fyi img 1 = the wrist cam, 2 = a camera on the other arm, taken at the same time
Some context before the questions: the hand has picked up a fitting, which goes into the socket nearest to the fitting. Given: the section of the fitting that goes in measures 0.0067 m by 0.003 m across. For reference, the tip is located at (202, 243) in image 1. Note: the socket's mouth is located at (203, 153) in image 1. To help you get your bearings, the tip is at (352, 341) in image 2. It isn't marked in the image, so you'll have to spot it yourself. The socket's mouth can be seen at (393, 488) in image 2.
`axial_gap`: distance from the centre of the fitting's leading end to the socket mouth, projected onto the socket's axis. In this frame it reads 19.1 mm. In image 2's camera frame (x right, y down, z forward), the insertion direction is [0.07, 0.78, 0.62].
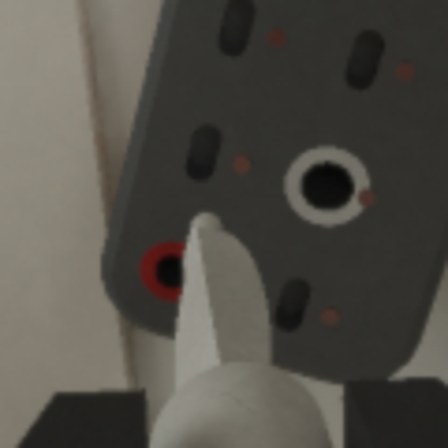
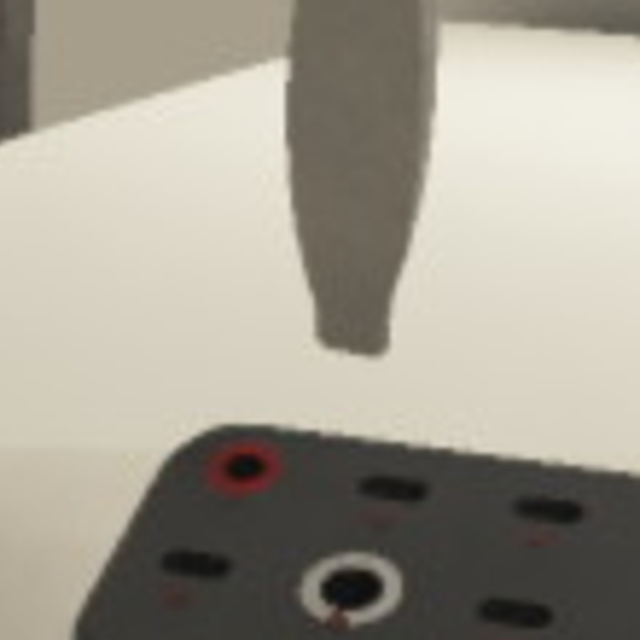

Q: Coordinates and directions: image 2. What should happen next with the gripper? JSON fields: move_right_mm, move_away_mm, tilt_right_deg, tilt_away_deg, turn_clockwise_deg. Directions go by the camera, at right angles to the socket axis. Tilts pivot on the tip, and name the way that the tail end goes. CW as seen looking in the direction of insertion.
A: {"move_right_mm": 2.7, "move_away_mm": 1.9, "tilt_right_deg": -5, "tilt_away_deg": 10, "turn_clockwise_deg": 1}
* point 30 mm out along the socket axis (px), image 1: (166, 264)
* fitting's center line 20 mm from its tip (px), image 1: (214, 312)
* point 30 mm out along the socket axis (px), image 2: (373, 224)
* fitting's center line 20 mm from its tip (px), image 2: (358, 172)
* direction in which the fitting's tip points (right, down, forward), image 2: [-0.03, 0.66, 0.75]
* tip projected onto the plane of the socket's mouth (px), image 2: (366, 504)
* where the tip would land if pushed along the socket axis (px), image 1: (222, 174)
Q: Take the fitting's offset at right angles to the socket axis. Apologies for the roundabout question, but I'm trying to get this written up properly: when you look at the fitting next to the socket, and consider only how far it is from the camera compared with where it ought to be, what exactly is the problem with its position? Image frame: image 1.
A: It's too far from the camera
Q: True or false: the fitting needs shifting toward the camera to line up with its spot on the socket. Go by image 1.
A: True
